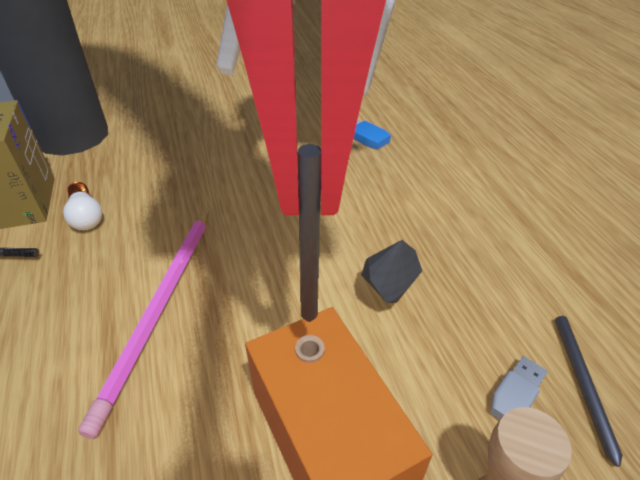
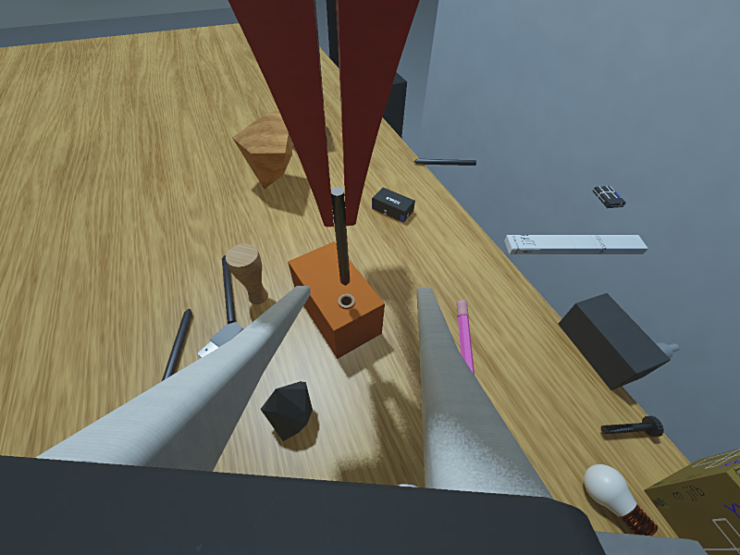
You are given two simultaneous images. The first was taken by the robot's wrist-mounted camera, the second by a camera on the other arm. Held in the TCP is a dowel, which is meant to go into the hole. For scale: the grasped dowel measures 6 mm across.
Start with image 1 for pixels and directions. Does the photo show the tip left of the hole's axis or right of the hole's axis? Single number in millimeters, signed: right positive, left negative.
0.0

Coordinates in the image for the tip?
(309, 320)

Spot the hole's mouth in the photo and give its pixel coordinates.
(309, 347)

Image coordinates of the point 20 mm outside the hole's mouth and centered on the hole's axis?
(308, 314)

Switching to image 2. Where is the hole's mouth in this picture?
(346, 300)

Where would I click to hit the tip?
(345, 284)

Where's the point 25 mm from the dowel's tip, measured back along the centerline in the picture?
(343, 257)

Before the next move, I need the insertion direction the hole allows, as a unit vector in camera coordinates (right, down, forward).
[-0.02, 0.62, 0.78]

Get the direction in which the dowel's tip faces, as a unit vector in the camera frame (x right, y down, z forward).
[0.00, 0.62, 0.78]

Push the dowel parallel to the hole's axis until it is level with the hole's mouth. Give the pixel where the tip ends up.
(346, 300)

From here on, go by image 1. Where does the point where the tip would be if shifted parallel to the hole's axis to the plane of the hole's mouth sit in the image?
(309, 347)

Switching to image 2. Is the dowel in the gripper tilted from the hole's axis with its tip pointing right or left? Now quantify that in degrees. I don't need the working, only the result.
Right, 1.0°

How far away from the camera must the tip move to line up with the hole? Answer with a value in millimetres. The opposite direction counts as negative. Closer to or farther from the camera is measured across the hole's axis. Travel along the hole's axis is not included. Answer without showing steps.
-0.1
